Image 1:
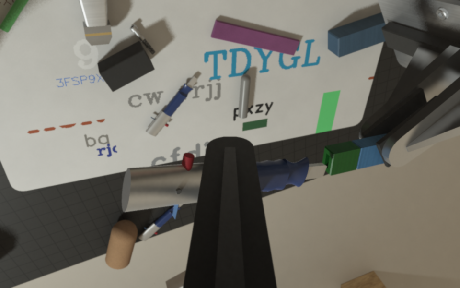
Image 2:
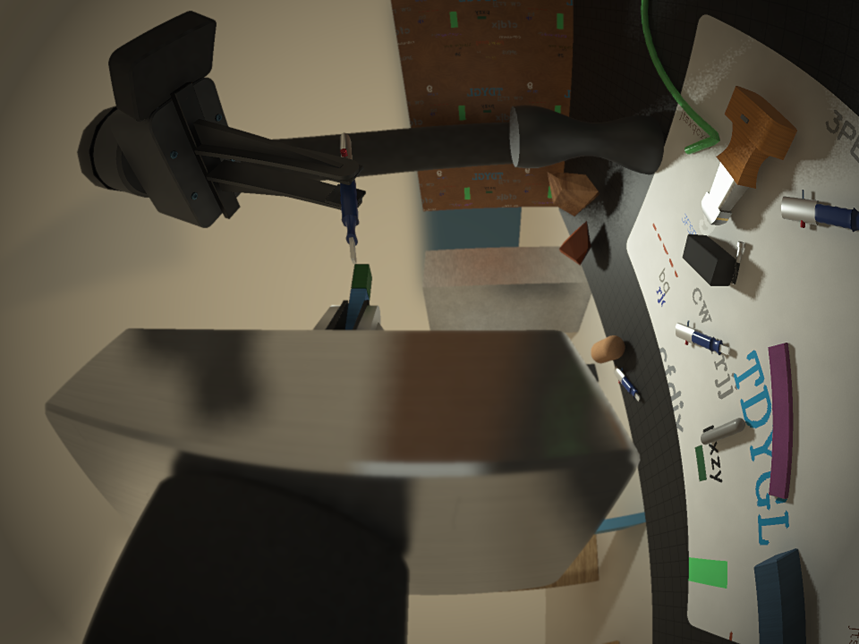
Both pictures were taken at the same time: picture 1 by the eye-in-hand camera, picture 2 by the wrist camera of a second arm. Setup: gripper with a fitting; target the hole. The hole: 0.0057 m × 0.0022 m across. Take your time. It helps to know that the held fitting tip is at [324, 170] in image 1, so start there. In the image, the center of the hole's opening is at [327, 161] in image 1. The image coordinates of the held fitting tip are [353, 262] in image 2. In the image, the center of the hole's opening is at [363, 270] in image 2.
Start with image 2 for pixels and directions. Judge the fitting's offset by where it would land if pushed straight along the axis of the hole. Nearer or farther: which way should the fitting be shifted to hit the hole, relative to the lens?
Nearer
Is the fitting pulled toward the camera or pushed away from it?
pushed
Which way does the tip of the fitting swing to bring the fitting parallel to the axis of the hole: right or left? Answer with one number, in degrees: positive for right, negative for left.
-13
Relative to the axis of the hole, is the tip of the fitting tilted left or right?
right
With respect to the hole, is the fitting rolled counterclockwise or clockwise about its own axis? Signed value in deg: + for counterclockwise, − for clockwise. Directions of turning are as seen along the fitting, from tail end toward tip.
0
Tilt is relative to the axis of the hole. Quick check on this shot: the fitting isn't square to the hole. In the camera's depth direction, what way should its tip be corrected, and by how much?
Toward the camera, 11°
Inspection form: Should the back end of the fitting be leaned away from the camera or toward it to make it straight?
The back end should be leaned 11° away from the camera.
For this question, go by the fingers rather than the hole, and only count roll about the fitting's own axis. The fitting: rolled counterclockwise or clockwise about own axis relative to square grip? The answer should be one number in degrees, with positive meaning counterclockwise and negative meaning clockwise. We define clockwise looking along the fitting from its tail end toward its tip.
-5
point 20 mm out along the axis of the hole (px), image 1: [280, 171]
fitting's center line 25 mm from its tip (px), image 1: [271, 175]
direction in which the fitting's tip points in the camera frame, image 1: [0.83, -0.03, 0.56]
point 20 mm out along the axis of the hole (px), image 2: [368, 235]
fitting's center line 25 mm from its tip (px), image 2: [350, 214]
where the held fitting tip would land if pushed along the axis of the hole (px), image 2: [352, 270]
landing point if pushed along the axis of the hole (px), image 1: [334, 167]
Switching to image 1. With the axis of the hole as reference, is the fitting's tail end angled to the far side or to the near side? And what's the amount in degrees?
near side, 16 deg
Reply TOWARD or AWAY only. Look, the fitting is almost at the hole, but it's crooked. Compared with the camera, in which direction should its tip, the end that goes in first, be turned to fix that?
TOWARD
